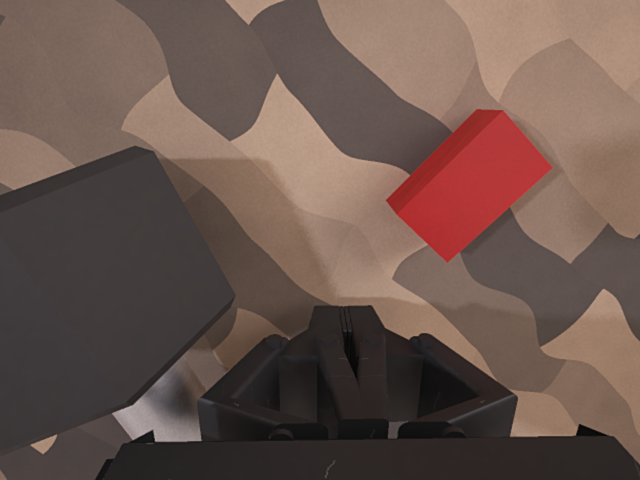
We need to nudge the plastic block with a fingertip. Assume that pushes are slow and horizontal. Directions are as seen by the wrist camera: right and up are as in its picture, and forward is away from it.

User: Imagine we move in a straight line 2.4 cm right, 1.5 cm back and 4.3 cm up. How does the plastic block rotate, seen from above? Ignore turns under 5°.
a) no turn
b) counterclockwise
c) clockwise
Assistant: c

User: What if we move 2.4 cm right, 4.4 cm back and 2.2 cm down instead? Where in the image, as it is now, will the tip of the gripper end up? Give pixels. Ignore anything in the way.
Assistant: (452, 472)
